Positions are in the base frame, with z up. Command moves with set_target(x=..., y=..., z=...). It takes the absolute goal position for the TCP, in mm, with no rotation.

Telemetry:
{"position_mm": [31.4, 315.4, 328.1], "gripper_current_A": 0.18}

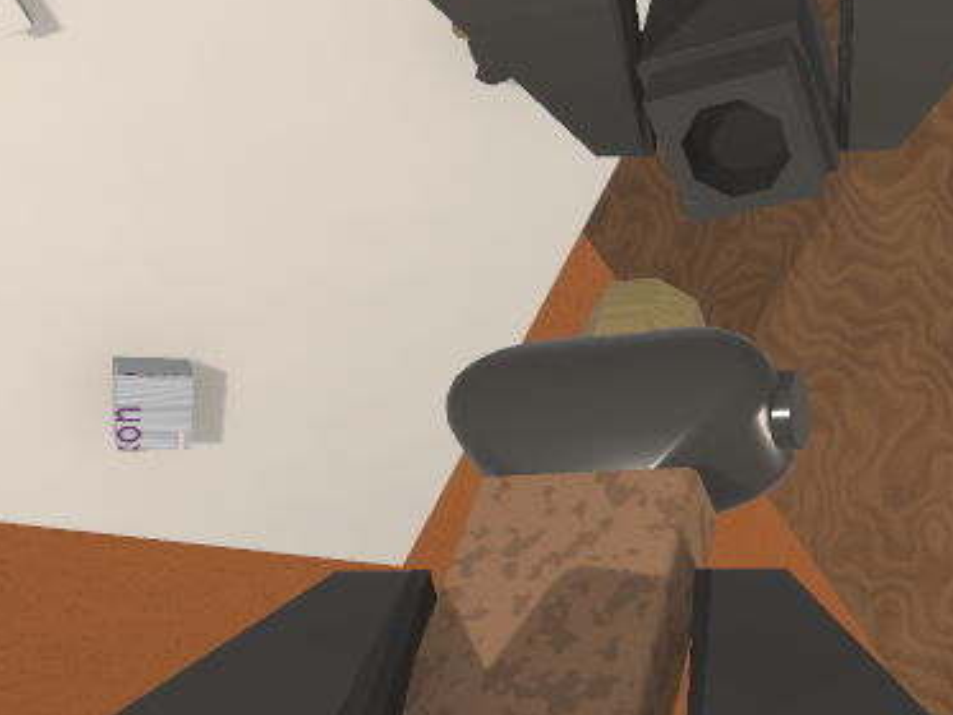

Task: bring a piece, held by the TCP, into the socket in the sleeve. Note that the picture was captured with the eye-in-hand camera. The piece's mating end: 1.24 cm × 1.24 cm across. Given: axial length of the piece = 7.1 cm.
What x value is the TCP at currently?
31.4 mm
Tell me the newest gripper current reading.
0.18 A
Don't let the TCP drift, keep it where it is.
set_target(x=31.4, y=315.4, z=328.1)
